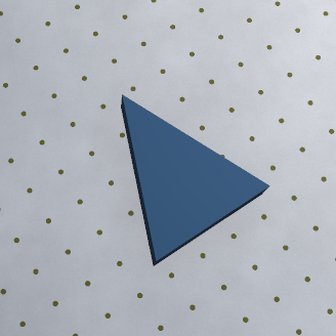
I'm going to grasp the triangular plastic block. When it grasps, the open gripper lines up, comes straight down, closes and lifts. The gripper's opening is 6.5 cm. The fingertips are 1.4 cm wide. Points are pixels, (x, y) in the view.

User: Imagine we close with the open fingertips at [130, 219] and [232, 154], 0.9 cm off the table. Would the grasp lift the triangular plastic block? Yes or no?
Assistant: Yes
